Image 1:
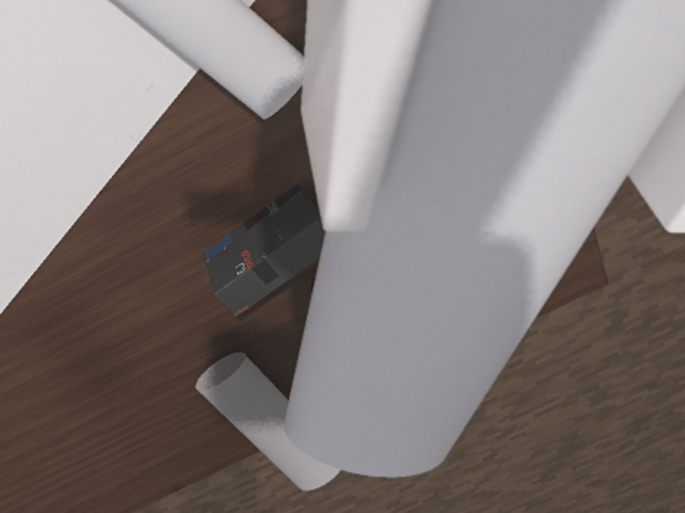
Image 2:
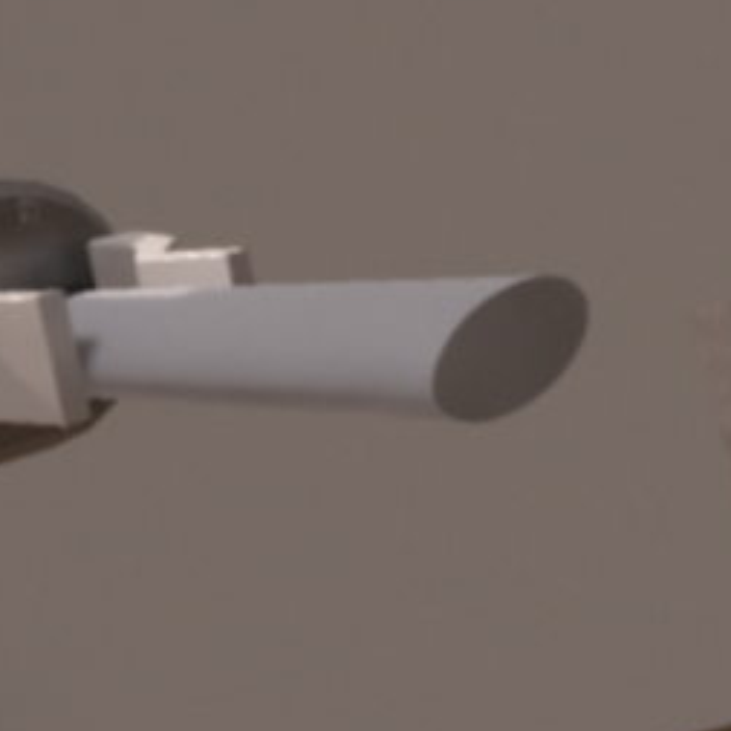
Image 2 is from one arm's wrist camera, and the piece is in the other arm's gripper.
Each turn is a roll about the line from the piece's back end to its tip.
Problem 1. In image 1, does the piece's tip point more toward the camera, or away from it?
Away

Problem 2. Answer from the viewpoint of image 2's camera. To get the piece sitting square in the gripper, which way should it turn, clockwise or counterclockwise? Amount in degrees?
Clockwise, 8°

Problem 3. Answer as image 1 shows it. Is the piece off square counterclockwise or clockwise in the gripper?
Clockwise

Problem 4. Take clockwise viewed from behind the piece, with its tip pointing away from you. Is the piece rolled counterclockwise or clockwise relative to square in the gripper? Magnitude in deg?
Clockwise, 8°
